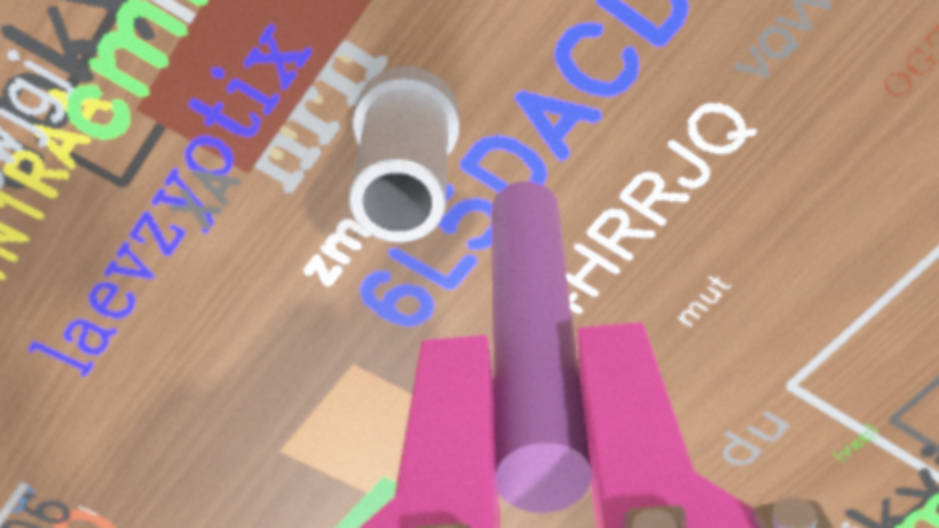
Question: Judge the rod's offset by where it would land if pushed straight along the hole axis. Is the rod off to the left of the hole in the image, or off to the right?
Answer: It's off to the right.
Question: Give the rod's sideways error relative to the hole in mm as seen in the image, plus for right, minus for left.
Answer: +23.2 mm
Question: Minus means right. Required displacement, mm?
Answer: 23.2 mm
